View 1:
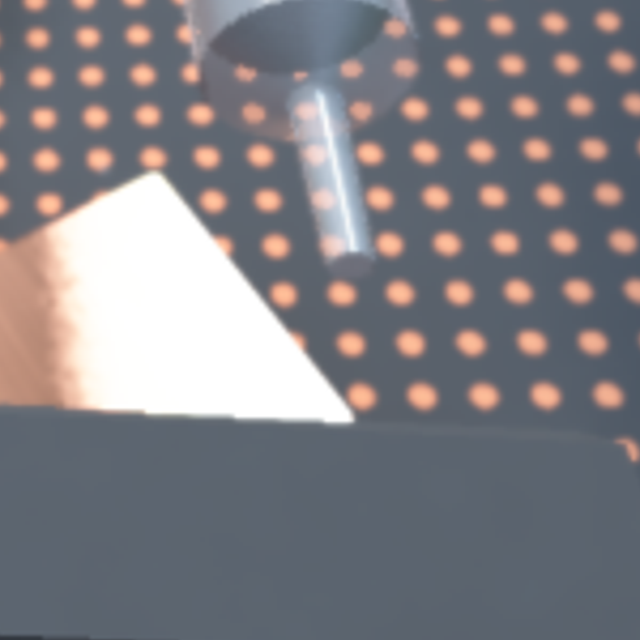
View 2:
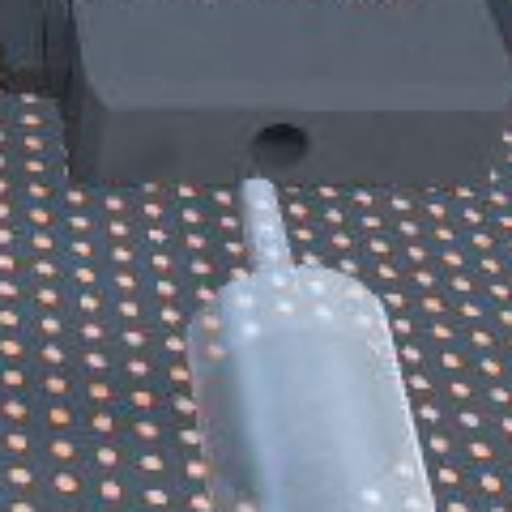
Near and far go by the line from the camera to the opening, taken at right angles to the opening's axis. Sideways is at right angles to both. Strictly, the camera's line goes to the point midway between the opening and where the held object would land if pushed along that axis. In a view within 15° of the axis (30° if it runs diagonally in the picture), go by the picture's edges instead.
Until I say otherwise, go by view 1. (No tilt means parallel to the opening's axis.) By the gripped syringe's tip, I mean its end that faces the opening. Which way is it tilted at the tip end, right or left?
left
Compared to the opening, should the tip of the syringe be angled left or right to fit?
Right.
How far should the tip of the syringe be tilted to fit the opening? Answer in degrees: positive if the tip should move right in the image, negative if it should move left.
+2°
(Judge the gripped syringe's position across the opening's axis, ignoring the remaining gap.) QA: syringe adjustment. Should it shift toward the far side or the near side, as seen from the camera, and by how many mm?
Far side, 2.7 mm
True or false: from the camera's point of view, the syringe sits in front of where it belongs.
True
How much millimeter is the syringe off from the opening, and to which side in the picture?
6.5 mm to the right
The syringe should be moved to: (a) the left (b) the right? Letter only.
a
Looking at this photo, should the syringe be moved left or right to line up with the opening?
It should be moved left.
